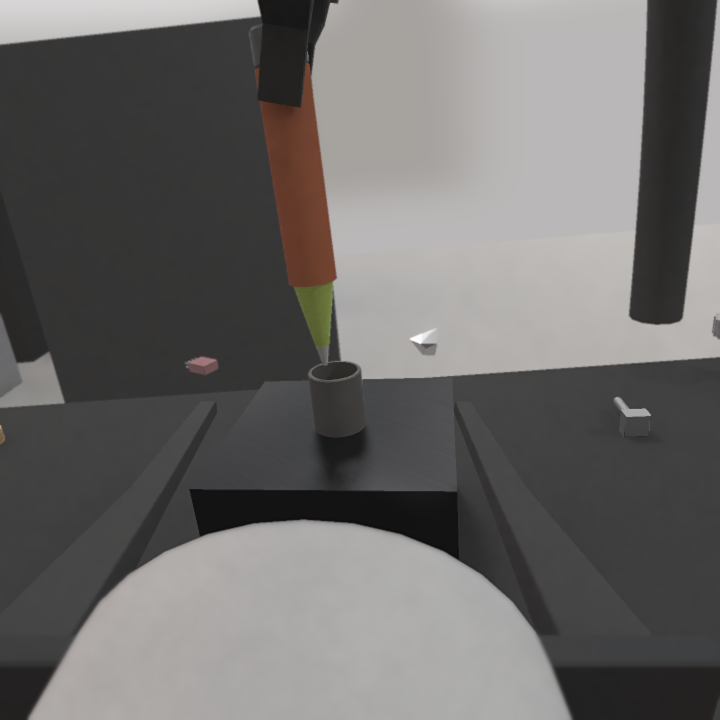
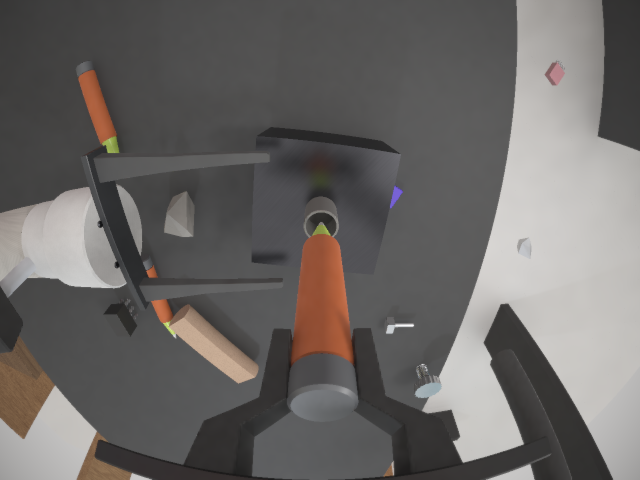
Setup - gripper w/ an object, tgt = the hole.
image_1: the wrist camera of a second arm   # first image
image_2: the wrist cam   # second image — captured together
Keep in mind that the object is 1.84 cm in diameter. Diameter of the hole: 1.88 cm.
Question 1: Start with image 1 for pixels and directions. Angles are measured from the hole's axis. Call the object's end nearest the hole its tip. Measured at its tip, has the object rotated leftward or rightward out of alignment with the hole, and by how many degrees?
Rightward, 2°

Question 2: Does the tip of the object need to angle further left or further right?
Further left

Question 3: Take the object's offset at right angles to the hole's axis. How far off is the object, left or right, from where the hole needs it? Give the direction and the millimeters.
3 mm left
